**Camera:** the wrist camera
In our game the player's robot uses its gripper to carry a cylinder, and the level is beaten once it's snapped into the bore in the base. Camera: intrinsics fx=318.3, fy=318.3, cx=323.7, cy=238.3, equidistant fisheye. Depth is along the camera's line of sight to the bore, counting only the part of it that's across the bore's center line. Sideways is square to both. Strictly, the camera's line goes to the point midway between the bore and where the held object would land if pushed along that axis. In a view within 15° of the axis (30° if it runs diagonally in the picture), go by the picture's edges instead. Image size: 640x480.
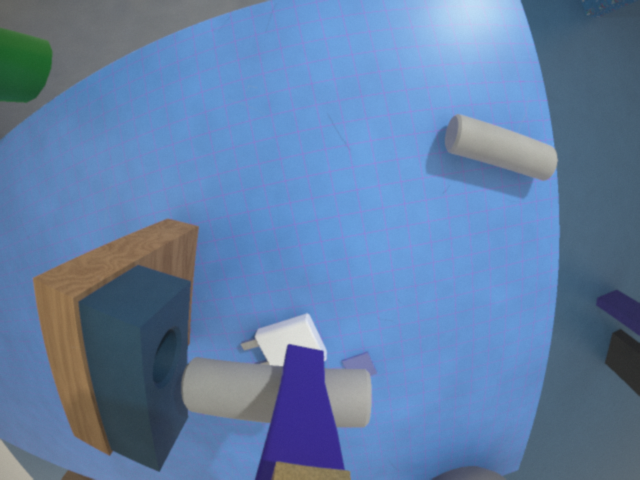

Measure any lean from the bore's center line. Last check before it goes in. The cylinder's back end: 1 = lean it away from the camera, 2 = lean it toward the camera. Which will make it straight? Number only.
1

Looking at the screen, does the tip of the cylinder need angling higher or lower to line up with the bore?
Higher

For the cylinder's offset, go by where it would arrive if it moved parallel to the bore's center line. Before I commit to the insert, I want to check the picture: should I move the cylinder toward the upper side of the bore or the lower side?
Move it toward the upper side in the picture.

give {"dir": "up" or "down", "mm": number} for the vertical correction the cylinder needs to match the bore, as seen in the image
{"dir": "up", "mm": 8.1}

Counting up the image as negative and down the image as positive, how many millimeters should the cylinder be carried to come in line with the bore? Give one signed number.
-8.1 mm
